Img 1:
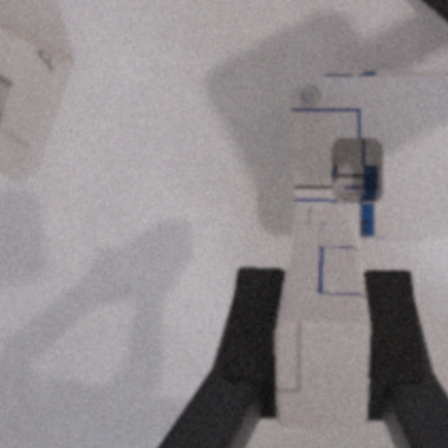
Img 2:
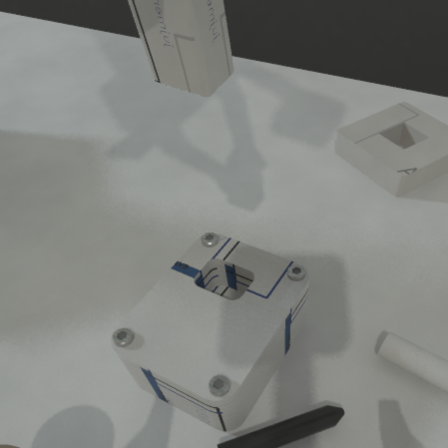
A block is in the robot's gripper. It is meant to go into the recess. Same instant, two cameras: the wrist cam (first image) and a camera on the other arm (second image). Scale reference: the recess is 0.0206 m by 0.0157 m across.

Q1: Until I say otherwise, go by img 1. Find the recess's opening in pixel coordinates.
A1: (357, 171)
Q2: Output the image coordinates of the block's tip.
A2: (324, 245)
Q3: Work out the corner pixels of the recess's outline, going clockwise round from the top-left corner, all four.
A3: (330, 137), (383, 137), (383, 203), (332, 203)
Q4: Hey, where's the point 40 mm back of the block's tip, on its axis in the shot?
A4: (323, 350)
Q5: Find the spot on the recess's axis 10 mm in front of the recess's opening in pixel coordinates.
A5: (354, 179)
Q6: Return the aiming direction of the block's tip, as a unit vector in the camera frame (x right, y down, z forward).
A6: [0.00, -0.13, 0.99]
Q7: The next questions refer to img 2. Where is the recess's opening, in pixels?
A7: (224, 278)
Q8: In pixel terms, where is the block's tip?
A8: (194, 76)
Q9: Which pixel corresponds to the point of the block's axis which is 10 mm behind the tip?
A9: (181, 25)
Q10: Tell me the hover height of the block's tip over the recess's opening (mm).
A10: 67.3 mm
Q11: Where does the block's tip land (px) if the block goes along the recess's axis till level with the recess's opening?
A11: (228, 279)
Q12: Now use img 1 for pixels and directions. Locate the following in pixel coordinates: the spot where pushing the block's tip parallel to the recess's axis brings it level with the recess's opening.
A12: (356, 165)
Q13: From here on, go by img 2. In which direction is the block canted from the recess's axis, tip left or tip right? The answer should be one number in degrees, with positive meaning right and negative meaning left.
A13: 5
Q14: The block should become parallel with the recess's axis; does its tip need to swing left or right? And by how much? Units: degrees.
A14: left, 5°
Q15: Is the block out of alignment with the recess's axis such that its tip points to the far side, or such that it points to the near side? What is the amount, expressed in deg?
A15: far side, 6°
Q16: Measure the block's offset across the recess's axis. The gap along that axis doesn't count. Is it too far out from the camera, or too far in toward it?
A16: Too far in toward the camera, 0.9 mm.
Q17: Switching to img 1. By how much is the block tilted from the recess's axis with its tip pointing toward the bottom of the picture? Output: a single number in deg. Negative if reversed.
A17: 1
